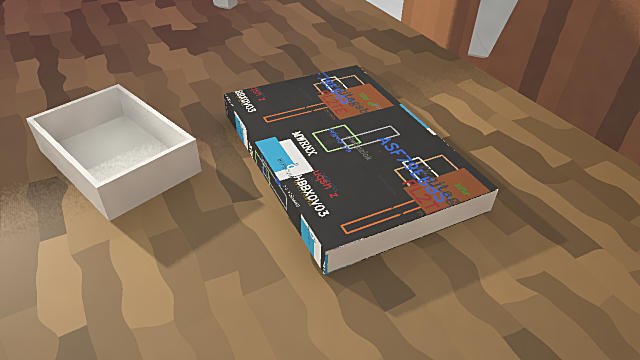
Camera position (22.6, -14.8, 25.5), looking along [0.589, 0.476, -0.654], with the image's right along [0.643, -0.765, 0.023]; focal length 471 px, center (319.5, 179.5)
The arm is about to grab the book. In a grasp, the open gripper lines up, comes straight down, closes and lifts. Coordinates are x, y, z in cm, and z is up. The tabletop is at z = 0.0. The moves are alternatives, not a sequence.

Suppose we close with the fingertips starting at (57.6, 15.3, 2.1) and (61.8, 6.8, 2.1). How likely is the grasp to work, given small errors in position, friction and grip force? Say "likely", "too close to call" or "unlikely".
unlikely

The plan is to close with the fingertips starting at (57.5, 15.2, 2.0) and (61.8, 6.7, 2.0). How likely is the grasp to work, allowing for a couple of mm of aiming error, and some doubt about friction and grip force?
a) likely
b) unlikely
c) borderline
b
